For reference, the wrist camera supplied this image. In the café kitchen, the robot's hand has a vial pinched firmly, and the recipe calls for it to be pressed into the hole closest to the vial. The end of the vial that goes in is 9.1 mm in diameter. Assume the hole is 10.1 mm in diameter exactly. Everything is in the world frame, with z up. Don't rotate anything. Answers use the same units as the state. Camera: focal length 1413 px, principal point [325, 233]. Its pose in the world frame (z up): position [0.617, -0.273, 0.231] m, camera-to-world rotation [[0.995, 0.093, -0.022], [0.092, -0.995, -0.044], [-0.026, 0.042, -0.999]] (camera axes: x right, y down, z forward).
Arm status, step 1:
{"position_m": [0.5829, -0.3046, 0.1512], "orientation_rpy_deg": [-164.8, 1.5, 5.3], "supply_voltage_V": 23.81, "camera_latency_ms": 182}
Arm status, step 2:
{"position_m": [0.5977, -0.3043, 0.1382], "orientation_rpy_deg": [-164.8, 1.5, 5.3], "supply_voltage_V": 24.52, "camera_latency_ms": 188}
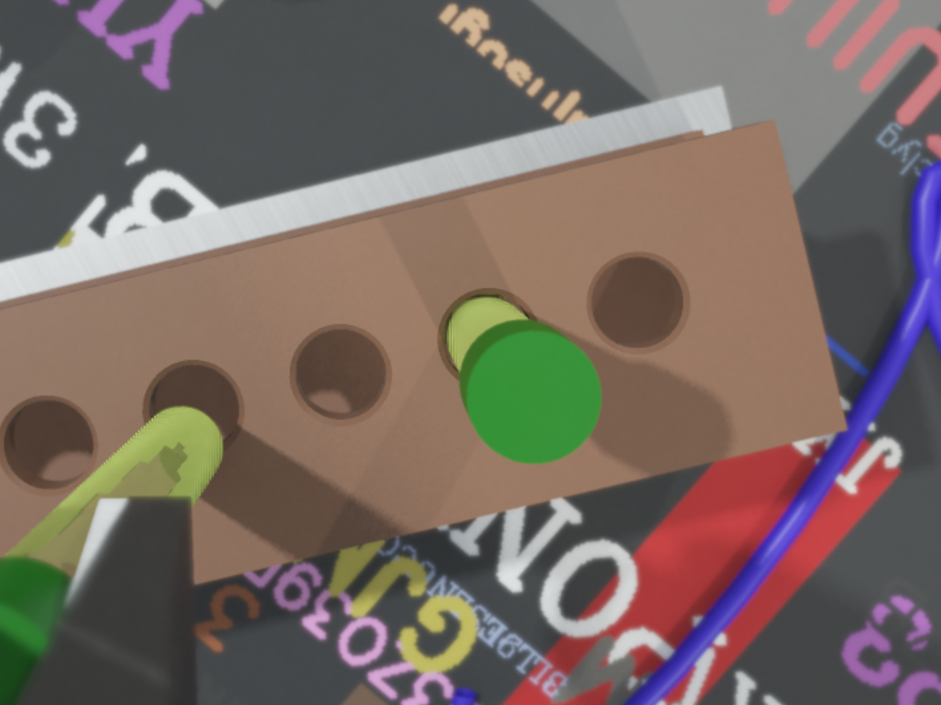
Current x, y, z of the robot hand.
[0.5977, -0.3043, 0.1382]
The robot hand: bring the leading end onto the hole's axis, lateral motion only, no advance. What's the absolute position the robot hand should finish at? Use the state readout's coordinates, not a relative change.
[0.5982, -0.3008, 0.1382]
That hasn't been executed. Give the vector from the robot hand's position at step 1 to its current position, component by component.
[0.0148, 0.0003, -0.0130]
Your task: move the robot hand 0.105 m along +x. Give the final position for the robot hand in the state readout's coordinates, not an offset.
[0.7027, -0.3043, 0.1382]
